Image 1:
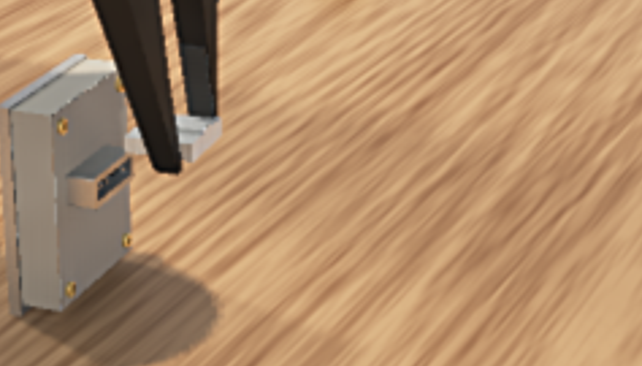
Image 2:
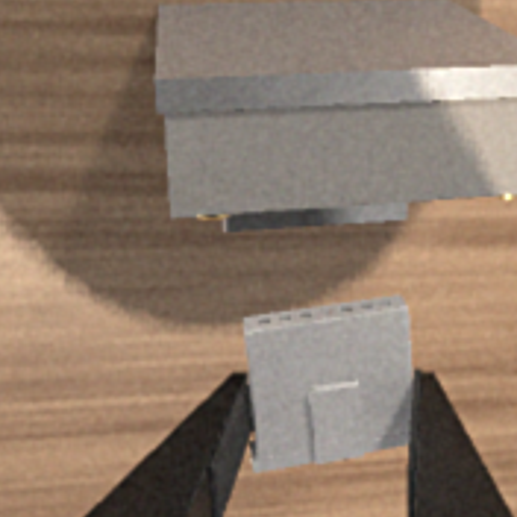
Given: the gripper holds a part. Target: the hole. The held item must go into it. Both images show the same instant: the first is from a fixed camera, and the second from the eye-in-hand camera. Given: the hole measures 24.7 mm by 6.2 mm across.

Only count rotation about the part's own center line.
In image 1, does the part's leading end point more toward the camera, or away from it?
away
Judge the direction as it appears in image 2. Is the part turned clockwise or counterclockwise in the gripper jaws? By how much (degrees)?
counterclockwise, 14 degrees
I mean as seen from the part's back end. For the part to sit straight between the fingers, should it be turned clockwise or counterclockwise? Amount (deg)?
counterclockwise, 14 degrees
